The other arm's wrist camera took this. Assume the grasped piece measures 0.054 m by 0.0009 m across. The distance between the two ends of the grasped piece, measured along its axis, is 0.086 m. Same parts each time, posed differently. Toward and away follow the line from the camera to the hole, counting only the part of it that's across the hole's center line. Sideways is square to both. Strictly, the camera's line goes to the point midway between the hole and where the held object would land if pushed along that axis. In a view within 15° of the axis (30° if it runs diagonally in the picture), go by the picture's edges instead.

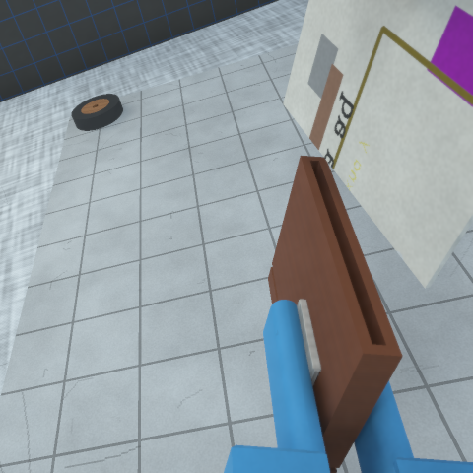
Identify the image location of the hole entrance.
(340, 233)

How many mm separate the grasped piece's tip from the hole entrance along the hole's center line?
10.7 mm

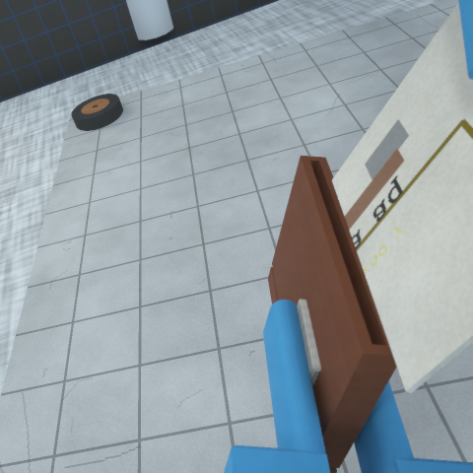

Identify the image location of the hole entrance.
(340, 233)

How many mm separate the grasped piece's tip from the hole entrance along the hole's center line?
2.9 mm

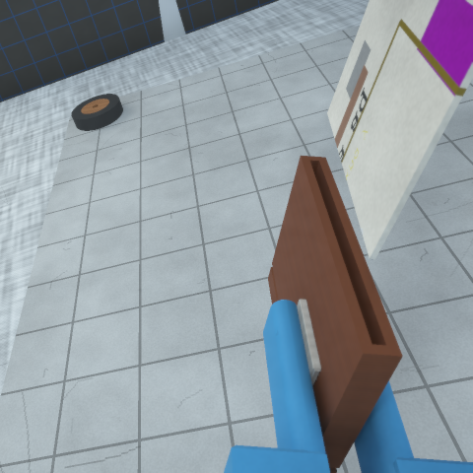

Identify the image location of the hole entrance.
(340, 233)

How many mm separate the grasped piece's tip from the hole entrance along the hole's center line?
10.2 mm

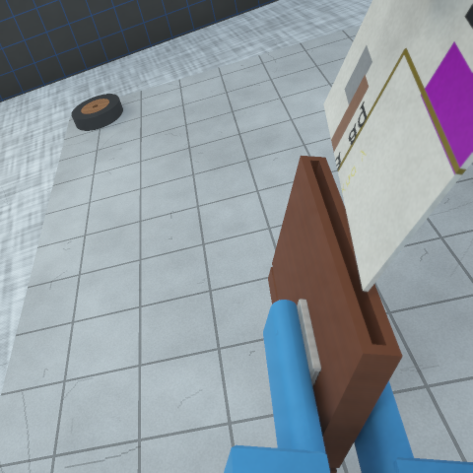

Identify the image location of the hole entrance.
(340, 233)

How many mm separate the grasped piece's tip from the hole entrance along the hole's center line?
6.4 mm

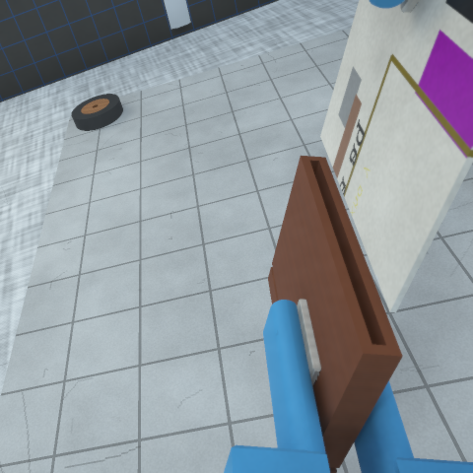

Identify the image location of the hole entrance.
(340, 233)

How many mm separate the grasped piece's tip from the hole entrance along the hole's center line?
6.6 mm

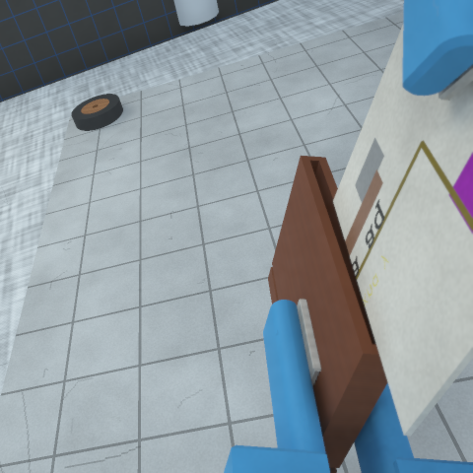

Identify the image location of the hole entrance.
(340, 233)

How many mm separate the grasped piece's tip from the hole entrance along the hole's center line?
0.2 mm

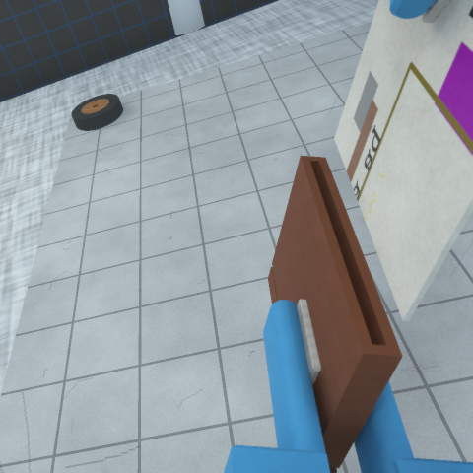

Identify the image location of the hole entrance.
(340, 233)

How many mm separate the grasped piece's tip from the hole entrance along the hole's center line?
5.8 mm
